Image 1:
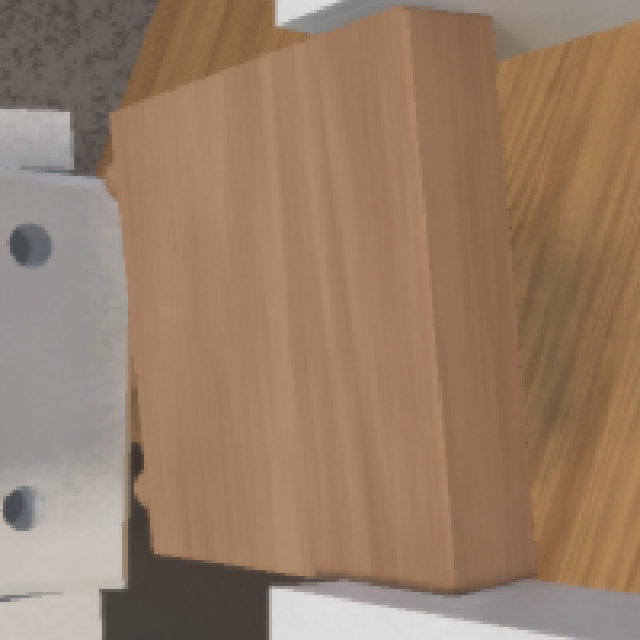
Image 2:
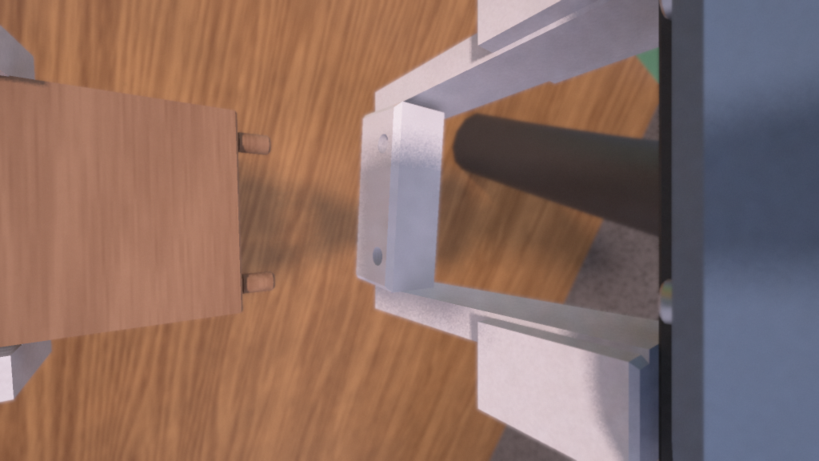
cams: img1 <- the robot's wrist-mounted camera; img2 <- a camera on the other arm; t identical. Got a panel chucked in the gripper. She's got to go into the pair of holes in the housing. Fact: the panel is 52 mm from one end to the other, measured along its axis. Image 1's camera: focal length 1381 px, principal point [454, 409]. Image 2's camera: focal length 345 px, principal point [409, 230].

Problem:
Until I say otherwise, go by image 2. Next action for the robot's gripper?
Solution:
Tilt the panel's rear end 2.1° towards the camera, pivoting on its leading end. Twist it 7.0° clockwise, as seen from its rear end. Shift the panel 0.4 cm up in the image. Then guide it straight in.
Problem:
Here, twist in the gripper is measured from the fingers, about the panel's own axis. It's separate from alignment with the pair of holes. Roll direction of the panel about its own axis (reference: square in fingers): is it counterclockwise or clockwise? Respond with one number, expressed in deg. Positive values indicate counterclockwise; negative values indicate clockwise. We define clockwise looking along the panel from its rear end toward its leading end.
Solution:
7.0
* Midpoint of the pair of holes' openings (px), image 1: [27, 377]
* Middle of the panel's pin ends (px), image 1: [136, 335]
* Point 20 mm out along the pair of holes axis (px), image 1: [98, 378]
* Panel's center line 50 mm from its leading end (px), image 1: [455, 304]
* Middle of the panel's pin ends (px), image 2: [271, 212]
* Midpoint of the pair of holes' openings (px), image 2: [380, 200]
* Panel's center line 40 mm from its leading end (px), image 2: [15, 211]
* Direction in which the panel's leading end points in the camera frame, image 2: [0.83, -0.02, 0.56]
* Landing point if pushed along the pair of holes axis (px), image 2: [378, 216]
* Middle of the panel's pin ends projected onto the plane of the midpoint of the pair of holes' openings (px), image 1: [31, 340]
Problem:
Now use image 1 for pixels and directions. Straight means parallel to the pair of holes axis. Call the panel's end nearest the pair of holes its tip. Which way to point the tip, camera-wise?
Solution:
Away from the camera.
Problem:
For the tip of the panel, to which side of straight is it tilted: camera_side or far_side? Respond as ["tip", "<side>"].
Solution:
["tip", "camera_side"]
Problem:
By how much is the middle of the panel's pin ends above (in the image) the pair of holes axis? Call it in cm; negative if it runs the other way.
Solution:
0.4
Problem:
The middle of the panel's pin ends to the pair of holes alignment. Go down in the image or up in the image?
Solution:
Down
